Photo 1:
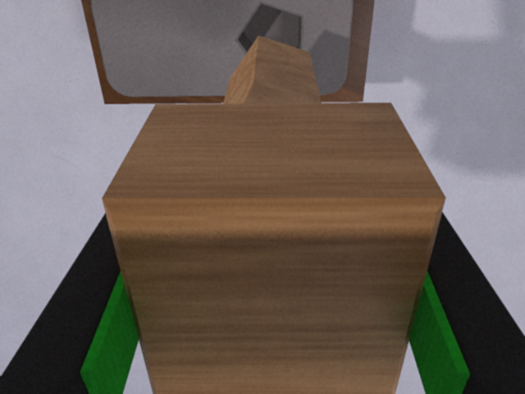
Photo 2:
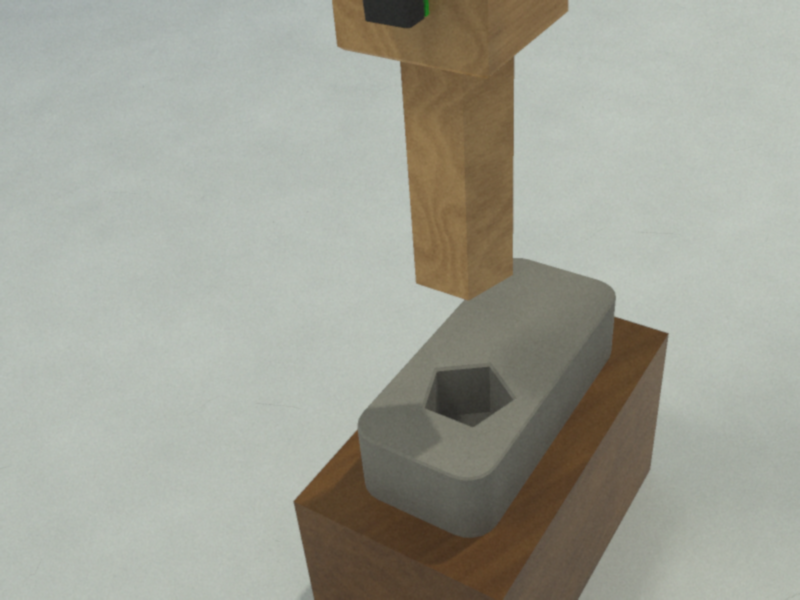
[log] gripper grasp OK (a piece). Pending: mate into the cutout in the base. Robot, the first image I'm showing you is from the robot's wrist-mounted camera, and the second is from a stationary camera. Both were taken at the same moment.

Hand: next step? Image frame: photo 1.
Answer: It's lined up and straight, so push it straight in.
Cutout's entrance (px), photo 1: (272, 39)
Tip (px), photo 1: (272, 78)
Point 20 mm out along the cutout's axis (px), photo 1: (272, 56)
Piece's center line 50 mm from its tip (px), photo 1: (272, 167)
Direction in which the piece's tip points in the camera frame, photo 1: [0.02, -0.56, 0.83]
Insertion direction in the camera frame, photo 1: [0.02, -0.56, 0.83]
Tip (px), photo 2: (462, 269)
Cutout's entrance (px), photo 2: (467, 392)
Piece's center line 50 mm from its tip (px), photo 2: (456, 79)
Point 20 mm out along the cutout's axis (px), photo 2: (465, 335)
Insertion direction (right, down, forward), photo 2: [0.07, 0.79, 0.61]
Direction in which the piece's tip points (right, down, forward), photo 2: [0.07, 0.79, 0.61]
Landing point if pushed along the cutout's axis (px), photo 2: (467, 391)
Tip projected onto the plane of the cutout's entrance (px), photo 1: (272, 39)
